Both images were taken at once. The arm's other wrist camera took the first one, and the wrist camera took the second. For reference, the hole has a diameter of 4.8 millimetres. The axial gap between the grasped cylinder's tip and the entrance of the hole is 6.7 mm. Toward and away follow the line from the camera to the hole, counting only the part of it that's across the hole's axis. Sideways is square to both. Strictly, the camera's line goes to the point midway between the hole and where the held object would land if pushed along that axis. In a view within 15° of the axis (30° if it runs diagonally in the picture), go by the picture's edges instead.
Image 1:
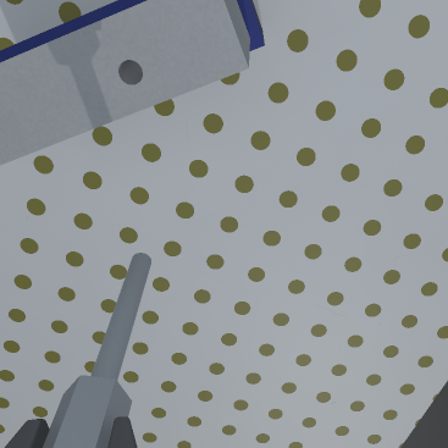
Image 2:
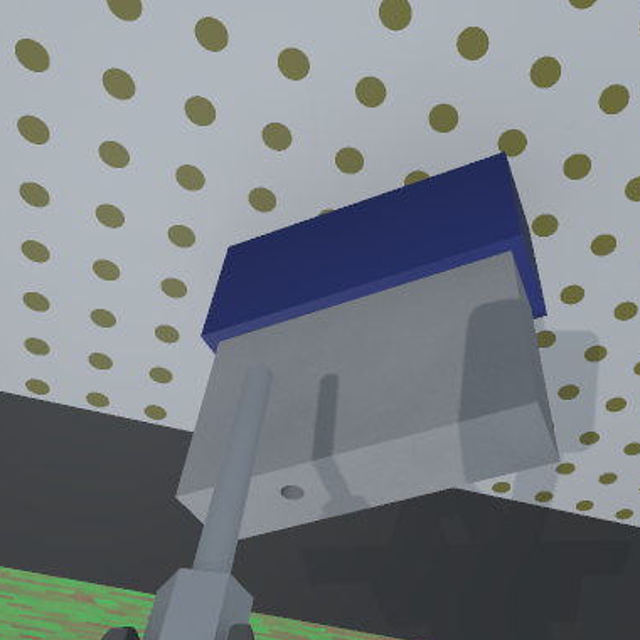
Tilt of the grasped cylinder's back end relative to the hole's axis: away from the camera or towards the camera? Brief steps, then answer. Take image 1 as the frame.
If it were straight, the grasped cylinder would be seen about 32° from end-on
It's seen about 35° from end-on
Its back end leans 35 - 32 = 3° away from the camera, so its tip points towards the camera
=> Away

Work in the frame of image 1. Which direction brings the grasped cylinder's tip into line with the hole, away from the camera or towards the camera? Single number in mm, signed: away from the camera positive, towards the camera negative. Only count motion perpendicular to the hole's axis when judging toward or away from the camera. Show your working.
Image 1: tip at (142, 260), hole at (130, 72)
Image 2: tip at (259, 374), hole at (292, 492)
Let g be the gap along the axis, d the offset away from image 1's camera, and s the offset to the right in image 1
s ≈ 20.4 mm
In image 1 it looks 25.6 mm out along the axis: 0.27 g + 0.91 d - 0.32 s = 25.6
In image 2 it looks -17.7 mm out along the axis: 0.8 g - 0.56 d - 0.21 s = -17.7
Solving: g = 6.6 mm, d = 33.4 mm
=> -33.4

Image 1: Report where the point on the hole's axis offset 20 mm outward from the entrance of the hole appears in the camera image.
(106, 94)

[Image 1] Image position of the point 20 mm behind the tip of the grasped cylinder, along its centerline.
(123, 317)

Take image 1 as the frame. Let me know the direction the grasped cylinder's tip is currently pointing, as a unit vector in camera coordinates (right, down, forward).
[-0.02, -0.55, 0.84]

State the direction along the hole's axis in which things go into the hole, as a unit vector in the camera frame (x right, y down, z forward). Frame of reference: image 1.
[-0.02, -0.49, 0.87]

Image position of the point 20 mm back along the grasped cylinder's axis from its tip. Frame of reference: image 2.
(236, 467)

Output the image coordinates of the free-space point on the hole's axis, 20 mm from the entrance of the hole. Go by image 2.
(279, 580)

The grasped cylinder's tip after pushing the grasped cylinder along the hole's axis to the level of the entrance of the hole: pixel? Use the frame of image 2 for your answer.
(265, 346)

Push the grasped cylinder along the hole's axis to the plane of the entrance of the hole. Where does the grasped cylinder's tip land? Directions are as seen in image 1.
(147, 246)

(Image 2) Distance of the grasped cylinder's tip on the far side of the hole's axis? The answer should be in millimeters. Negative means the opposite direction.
-37.9

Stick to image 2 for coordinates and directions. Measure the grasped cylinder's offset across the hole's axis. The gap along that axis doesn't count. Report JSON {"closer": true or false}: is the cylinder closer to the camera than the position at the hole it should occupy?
{"closer": true}
